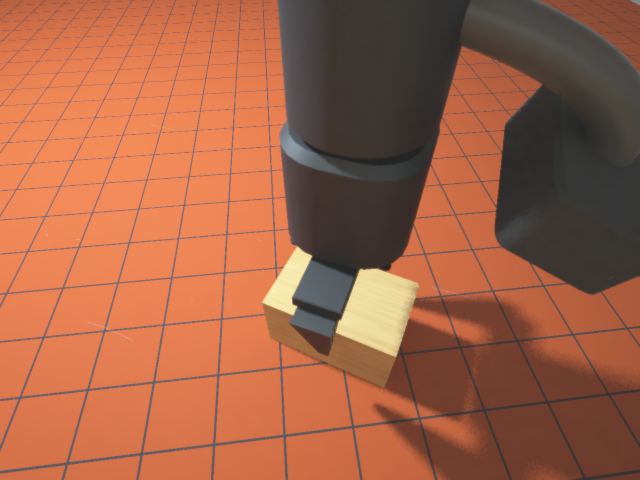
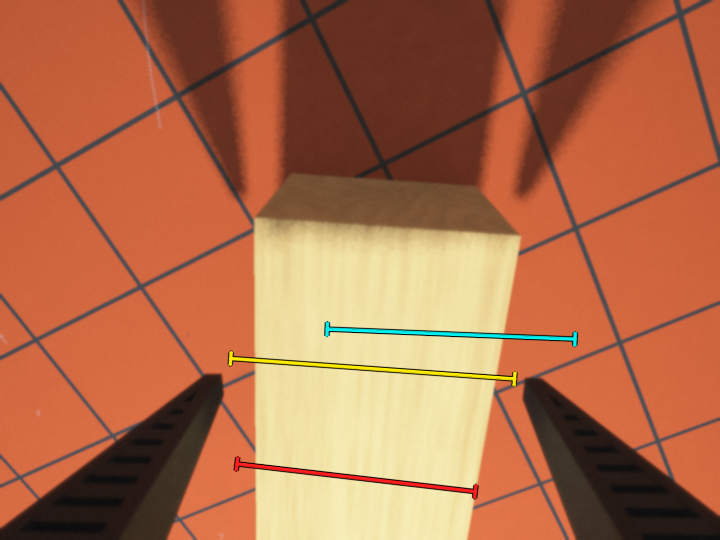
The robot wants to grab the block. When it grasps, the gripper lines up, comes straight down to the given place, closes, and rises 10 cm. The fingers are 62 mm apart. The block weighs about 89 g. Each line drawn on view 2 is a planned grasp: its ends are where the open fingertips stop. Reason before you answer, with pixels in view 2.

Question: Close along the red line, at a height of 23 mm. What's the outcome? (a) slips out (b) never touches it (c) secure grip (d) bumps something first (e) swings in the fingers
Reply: Open fingertips: (236, 463) and (475, 491)
Way in: clear.
The fingers overlap it by 20 mm from their tips.
Width at the pads: 46 mm
Once gripped, the pads press on it head-on.
Weight: about 89 g
Center of mass: (372, 353), 37 mm horizontally from the middle of where it's gripped
The pads can hold that.
Answer: c
